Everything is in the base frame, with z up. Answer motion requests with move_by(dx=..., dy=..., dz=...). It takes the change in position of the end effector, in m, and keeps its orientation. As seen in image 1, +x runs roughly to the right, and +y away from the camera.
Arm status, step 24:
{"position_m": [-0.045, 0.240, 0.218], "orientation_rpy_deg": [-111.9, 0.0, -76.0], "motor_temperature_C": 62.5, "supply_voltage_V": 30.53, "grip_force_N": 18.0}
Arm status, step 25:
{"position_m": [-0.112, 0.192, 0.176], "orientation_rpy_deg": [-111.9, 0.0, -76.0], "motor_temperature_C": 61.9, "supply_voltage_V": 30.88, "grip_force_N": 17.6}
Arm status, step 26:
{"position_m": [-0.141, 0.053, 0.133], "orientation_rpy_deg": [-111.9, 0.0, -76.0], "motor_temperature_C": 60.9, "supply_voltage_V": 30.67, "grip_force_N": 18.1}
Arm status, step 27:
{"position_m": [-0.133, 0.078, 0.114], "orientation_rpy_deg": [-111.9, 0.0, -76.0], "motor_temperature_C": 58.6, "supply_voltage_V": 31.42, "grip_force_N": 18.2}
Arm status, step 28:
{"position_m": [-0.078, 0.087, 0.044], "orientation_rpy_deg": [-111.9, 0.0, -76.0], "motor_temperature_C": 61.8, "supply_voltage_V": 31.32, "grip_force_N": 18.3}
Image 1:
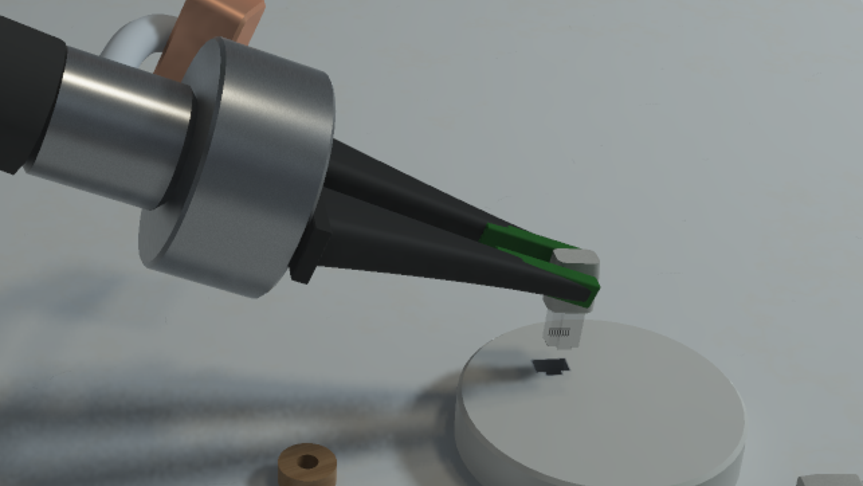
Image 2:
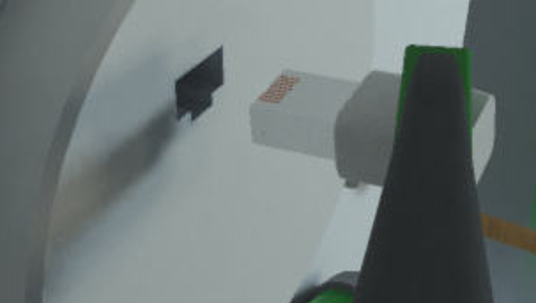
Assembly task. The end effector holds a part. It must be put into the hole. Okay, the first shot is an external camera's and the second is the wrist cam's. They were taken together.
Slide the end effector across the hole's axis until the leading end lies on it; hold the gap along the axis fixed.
move_by(dx=-0.002, dy=0.001, dz=0.000)
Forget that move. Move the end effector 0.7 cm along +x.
move_by(dx=0.007, dy=0.000, dz=0.000)
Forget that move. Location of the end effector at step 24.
[-0.045, 0.240, 0.218]
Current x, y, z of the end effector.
[-0.078, 0.087, 0.044]
